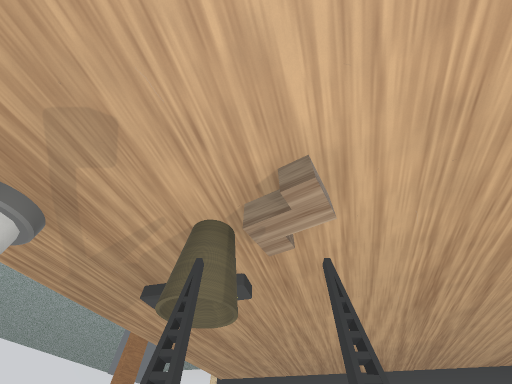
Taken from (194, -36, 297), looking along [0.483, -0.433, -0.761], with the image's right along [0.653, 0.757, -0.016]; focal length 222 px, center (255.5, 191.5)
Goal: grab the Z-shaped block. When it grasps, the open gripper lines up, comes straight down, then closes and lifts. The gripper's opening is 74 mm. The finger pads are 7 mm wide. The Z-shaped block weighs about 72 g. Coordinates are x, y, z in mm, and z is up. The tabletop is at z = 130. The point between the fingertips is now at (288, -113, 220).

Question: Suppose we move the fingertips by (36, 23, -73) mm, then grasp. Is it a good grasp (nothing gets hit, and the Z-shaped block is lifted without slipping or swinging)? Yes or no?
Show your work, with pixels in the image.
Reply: Open fingertips: (265, 198) and (348, 197)
Their height above the table: 17 mm
Way in: clear.
The fingers overlap it by 15 mm from their tips.
Width at the pads: 43 mm
Once gripped, the pads press on it about 30° from head-on.
Weight: about 72 g
Center of mass: (286, 210), 22 mm horizontally from the middle of where it's gripped
The pads can hold that.
Answer: Yes

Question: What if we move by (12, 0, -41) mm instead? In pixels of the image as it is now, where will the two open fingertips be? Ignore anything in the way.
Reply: (225, 222) and (320, 221)

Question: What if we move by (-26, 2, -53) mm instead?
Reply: (192, 181) and (292, 180)

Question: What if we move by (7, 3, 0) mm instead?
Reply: (214, 264) and (332, 264)

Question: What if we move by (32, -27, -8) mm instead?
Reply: (215, 282) and (311, 282)
